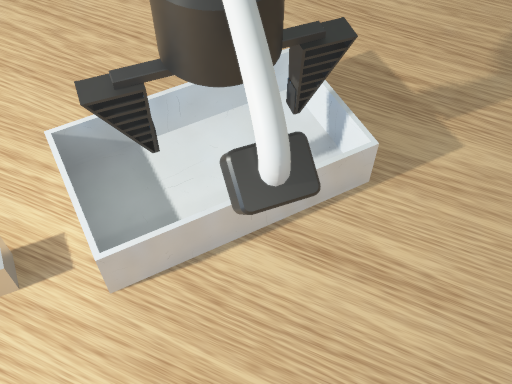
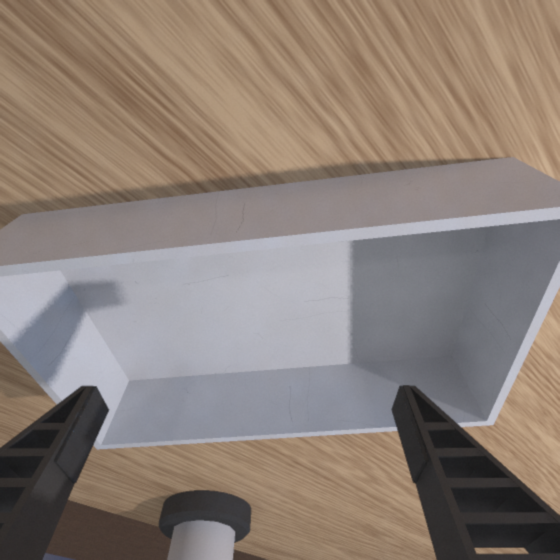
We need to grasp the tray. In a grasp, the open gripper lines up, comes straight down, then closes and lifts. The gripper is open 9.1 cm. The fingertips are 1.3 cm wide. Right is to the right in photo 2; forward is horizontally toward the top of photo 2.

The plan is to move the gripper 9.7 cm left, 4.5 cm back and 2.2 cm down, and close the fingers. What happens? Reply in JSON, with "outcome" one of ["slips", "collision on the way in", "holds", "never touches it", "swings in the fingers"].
{"outcome": "never touches it"}

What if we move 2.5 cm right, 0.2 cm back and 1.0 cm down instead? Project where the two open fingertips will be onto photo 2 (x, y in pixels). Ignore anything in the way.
[192, 376] and [460, 376]

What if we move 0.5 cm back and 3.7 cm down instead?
[146, 324] and [367, 324]

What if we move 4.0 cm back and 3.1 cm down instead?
[160, 390] and [358, 390]

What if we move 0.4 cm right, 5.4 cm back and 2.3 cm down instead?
[169, 422] and [364, 422]

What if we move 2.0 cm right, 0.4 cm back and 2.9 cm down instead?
[189, 338] and [422, 338]

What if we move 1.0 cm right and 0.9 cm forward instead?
[128, 379] and [435, 379]
